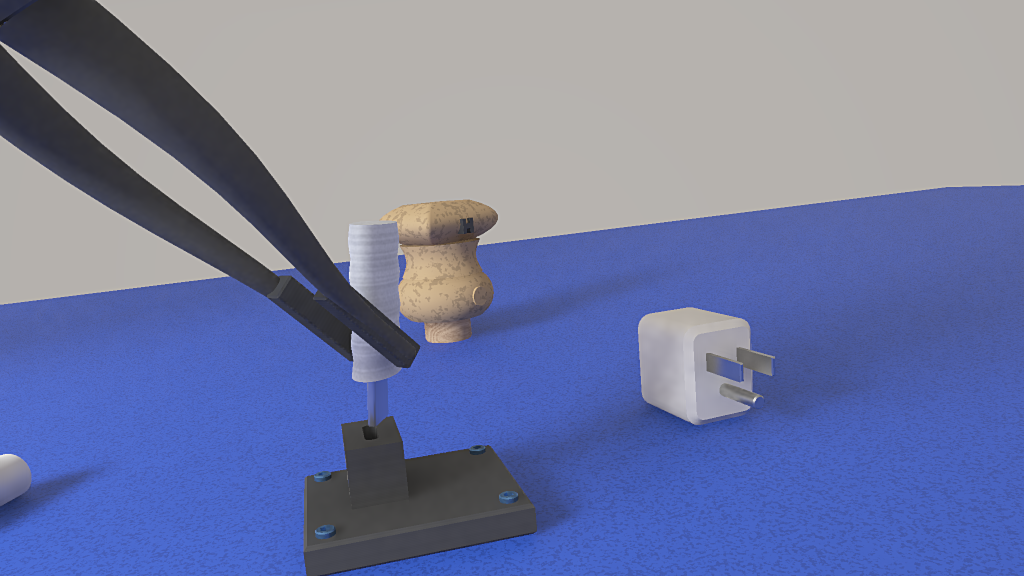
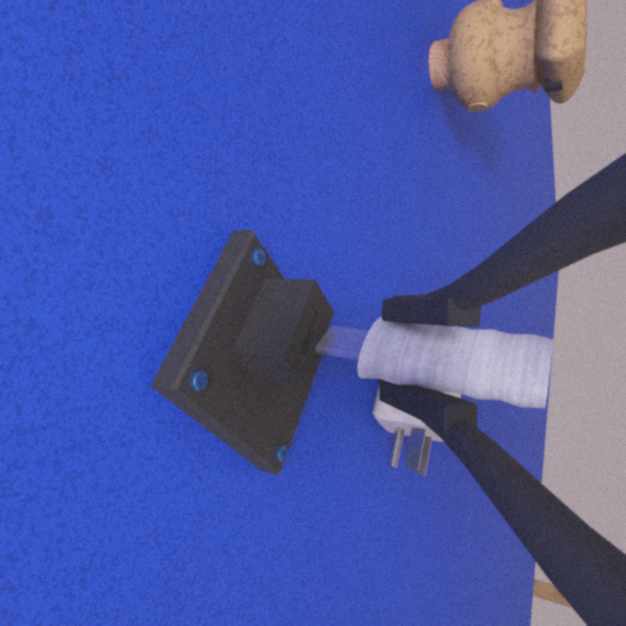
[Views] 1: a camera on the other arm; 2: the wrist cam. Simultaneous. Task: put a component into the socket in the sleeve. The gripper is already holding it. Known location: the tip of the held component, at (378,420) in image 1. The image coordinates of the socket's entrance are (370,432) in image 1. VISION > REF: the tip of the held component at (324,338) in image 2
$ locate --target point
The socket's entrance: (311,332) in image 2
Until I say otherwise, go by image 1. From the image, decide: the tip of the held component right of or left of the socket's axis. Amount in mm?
Right, 2.6 mm
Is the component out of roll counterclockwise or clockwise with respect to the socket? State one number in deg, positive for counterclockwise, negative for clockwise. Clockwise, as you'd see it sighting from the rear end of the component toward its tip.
-24.6
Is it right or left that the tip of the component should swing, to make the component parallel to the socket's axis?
Right
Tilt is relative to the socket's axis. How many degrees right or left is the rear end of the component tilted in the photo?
4.7° right.
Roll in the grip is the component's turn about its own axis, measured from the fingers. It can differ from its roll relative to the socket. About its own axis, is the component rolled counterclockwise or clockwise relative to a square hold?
Counterclockwise
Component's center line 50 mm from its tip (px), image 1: (374,241)
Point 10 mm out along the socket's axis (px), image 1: (366,397)
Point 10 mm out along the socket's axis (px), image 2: (344,335)
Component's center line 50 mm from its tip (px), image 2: (524,368)
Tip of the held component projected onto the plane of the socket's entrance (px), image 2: (314,338)
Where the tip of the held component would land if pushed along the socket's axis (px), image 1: (379,430)
